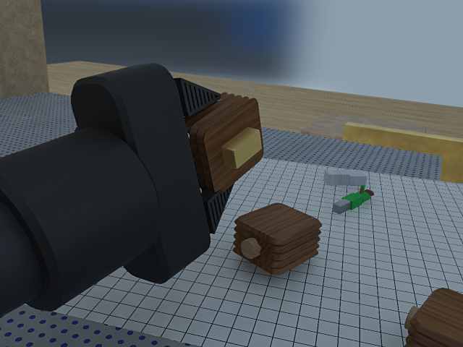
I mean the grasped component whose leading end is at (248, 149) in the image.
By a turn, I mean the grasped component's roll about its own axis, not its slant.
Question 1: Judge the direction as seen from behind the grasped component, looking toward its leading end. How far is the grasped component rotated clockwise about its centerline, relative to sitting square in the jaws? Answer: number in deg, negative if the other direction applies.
10.2

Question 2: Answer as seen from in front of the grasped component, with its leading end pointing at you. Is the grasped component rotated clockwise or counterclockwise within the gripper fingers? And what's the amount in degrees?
counterclockwise, 10.2°

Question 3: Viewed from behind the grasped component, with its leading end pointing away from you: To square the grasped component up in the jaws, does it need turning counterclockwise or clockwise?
counterclockwise

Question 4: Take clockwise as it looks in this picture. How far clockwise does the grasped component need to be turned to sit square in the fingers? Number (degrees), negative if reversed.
10.2
